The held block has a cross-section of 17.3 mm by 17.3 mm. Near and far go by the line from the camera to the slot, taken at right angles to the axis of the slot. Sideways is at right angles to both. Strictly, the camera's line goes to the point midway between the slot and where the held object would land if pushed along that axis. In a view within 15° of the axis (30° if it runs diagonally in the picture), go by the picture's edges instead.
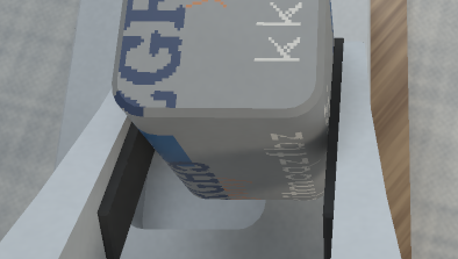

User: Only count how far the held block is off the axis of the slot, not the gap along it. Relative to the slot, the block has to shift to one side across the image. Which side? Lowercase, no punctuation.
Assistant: left
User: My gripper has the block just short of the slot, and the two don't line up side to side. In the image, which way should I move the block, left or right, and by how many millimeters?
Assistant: Left, 8.8 mm
